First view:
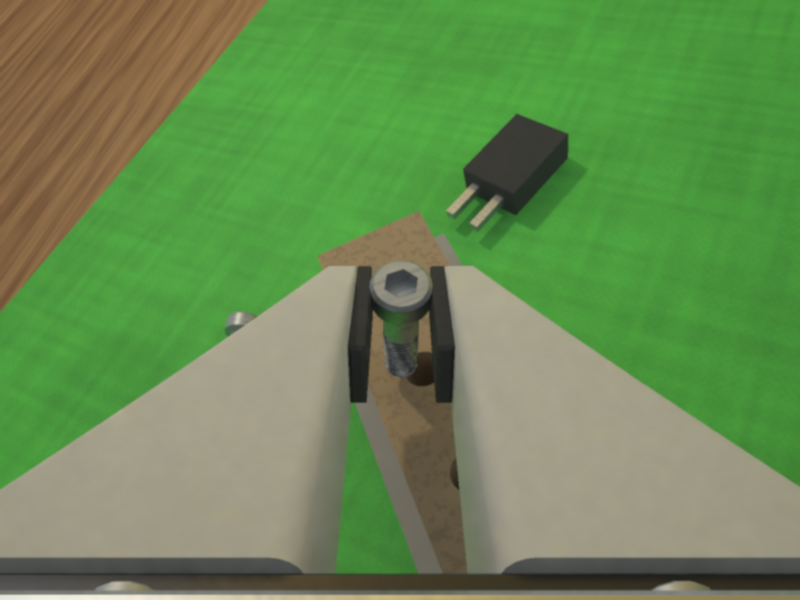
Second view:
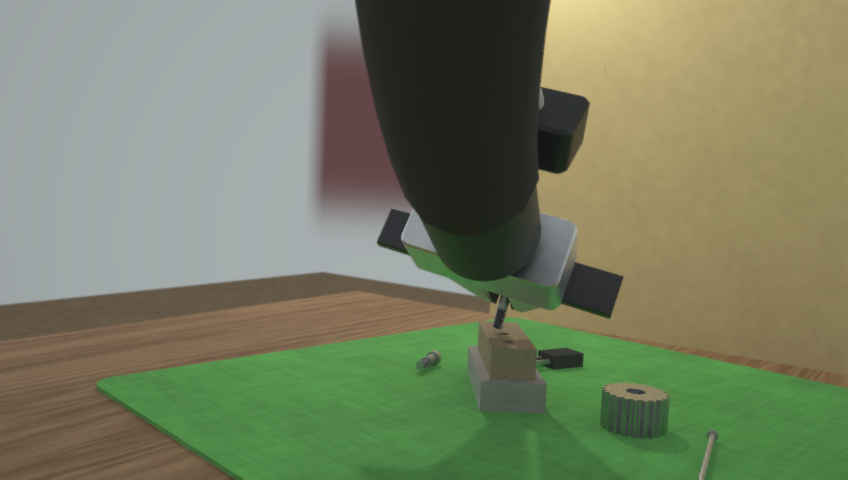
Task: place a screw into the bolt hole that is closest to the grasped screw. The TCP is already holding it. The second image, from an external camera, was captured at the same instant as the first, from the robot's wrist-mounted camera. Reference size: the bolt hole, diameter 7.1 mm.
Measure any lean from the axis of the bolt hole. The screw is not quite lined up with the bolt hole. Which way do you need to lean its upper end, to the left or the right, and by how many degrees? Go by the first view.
To the left, 11.5°
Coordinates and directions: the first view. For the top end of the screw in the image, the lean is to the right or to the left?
right
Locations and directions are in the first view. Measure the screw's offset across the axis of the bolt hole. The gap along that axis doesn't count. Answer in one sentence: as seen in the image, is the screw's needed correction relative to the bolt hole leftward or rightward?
Its needed correction is rightward.
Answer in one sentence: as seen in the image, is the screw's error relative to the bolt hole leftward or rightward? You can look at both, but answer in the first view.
Its error is leftward.
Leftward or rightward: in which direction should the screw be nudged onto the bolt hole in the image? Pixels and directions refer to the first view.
Rightward
